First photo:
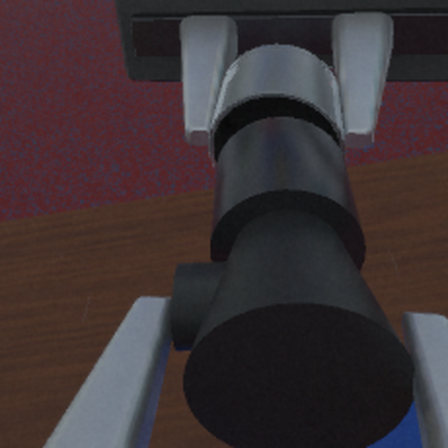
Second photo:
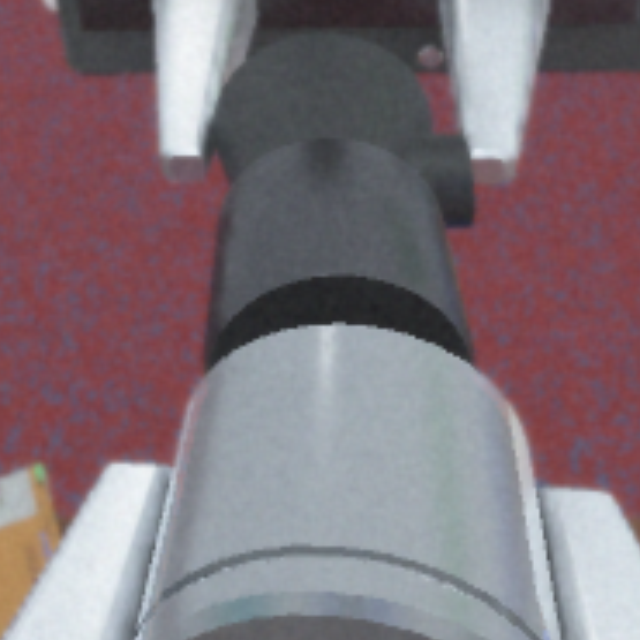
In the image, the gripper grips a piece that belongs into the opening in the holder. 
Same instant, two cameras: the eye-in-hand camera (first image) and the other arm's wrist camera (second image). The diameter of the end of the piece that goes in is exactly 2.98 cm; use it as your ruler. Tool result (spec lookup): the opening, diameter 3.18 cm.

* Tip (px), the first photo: (280, 168)
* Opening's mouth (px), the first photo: (275, 151)
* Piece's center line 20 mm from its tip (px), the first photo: (286, 236)
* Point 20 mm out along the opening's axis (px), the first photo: (271, 212)
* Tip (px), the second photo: (339, 380)
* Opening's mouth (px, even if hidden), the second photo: (352, 454)
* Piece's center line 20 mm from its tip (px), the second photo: (330, 253)
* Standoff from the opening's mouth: 7.9 mm
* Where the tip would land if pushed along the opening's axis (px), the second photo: (336, 444)
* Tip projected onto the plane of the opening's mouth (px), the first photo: (281, 147)

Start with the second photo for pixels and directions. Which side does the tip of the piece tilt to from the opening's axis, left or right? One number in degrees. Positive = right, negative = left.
5

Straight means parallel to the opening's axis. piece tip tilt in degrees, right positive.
5

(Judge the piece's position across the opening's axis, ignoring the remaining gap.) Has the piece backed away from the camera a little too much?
No

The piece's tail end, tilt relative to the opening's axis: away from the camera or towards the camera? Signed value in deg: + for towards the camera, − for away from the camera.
0

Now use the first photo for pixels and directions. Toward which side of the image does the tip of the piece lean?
Left

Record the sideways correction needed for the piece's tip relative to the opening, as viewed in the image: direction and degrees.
Right, 5°
